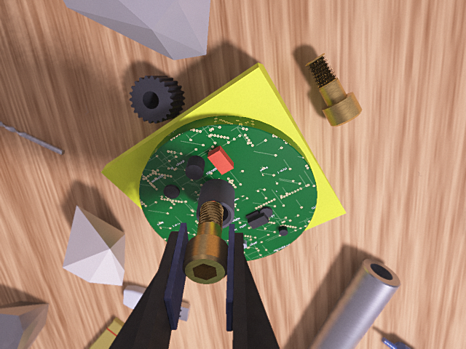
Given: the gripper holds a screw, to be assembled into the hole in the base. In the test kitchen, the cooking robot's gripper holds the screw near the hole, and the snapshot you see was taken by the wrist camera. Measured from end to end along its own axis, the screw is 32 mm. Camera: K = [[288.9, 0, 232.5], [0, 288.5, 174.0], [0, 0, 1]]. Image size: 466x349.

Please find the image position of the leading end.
(212, 209)

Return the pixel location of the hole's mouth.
(215, 215)

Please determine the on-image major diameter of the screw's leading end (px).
22 px

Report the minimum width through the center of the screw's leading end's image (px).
17 px

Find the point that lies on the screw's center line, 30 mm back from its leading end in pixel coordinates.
(205, 267)

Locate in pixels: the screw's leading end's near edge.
(213, 200)

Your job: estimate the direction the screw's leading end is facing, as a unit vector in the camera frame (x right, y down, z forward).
[0.02, -0.57, 0.82]

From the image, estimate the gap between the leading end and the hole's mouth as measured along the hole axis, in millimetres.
2 mm

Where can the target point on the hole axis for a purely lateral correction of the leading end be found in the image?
(214, 218)

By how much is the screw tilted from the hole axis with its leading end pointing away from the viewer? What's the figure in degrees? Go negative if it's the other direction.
0

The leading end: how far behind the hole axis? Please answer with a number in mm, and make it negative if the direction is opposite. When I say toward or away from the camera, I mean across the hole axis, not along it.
-5

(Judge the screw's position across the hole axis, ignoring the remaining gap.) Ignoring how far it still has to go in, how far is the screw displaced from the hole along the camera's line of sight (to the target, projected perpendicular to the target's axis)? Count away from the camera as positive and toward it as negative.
-5 mm
